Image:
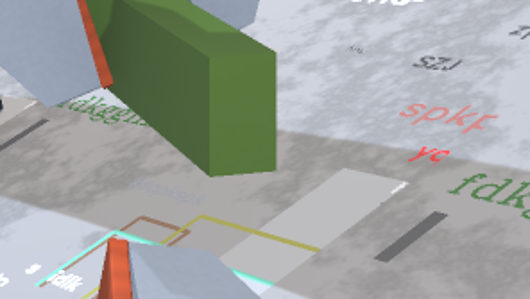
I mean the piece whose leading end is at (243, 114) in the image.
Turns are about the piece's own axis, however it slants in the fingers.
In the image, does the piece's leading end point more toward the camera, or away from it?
toward

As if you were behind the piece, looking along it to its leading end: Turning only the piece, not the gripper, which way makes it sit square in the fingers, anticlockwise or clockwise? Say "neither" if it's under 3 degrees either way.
clockwise

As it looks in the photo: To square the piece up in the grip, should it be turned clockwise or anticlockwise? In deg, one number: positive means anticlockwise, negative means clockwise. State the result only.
18

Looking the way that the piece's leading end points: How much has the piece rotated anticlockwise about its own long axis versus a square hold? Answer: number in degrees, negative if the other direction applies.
18
